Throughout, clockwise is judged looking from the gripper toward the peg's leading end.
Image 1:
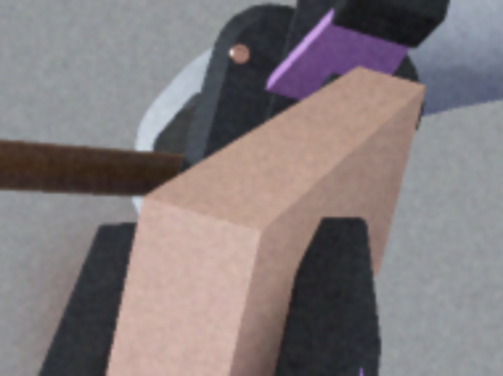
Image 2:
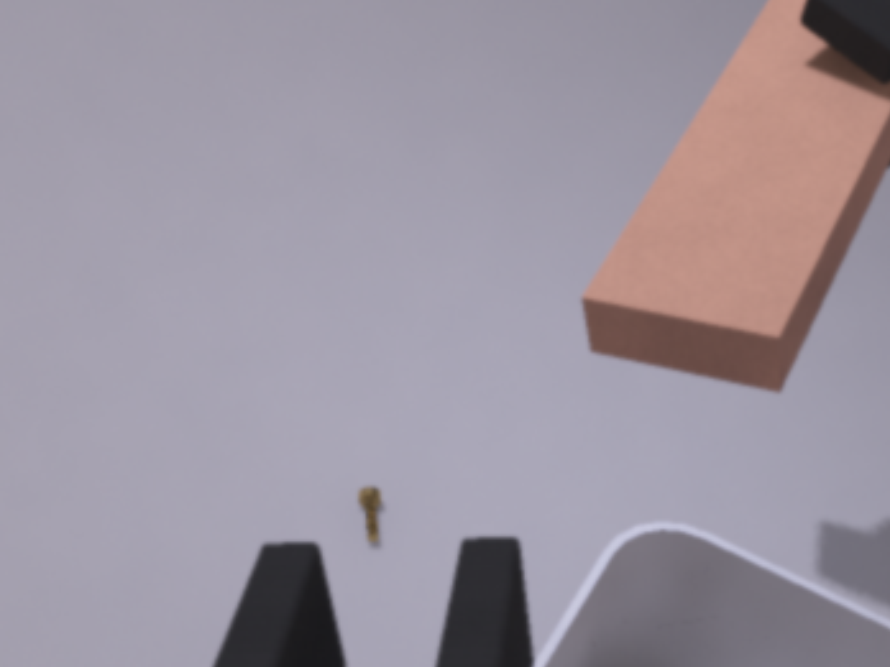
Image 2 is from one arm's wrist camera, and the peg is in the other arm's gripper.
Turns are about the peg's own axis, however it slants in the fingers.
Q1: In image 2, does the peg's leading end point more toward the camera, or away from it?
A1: toward
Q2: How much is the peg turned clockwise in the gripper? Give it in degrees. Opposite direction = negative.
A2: 17
